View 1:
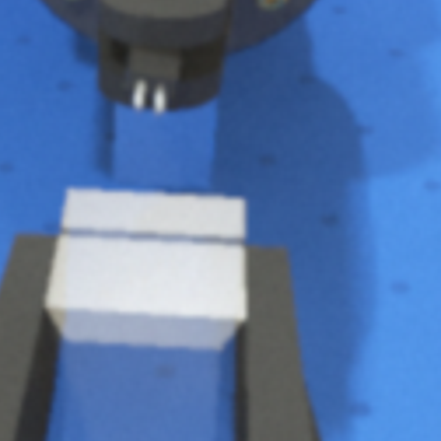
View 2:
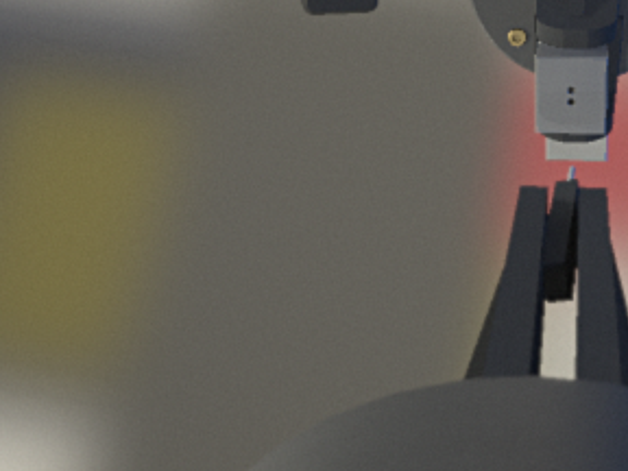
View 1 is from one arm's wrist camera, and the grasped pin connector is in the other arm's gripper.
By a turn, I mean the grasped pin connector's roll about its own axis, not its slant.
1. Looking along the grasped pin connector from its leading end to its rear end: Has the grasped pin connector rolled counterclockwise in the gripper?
no
